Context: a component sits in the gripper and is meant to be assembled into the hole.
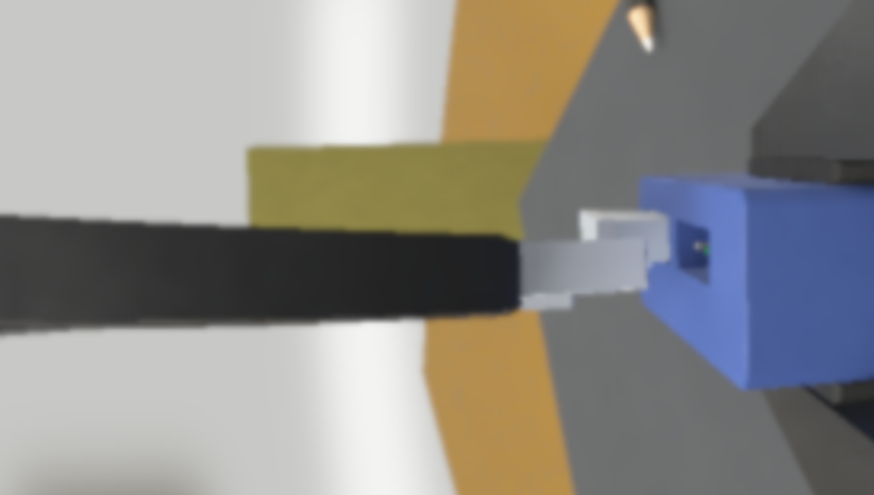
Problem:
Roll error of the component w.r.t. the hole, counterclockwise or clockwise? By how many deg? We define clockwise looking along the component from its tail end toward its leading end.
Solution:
Counterclockwise, 9°
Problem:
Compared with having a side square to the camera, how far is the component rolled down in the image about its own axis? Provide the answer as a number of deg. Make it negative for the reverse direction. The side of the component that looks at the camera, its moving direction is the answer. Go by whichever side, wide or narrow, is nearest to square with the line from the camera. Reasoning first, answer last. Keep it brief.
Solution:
Across its leading end, its midline runs from (625,243) to (628,290)
Square to the camera, that would run from (626,243) to (628,290)
So it's rolled about 2° up in the image
Answer: -2
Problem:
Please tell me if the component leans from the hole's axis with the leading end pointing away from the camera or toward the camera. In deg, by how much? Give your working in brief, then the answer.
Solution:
If it were straight, the component would be seen about 81° from end-on
It's seen about 74° from end-on
Its tail end leans 81 - 74 = 7° toward the camera, so its leading end points away from the camera
Answer: Away, 7°
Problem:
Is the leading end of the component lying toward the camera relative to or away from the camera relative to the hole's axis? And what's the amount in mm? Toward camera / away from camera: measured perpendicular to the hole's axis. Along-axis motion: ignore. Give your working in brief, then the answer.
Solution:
Leading end at (627,266), hole at (692,250)
Gap along the axis ≈ 6.9 mm
Pushed straight in, it lands at (690,264)
Its miss has a component of 1.8 px away from the camera
Scale that way ≈ 2.01 px/mm
Offset = 1.8 / 2.01 = 0.9 mm
Answer: Away, 0.9 mm
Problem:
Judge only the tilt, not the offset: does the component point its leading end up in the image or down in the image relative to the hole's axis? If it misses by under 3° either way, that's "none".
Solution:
none
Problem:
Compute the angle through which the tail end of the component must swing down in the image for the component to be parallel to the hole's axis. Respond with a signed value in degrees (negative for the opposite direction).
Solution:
-1
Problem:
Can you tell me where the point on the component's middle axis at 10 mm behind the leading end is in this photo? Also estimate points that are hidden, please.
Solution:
(534,271)
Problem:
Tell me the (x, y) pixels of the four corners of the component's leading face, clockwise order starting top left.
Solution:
(607,248), (646,237), (650,288), (610,292)
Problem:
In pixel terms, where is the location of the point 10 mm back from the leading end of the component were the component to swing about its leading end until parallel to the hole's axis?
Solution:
(533,269)
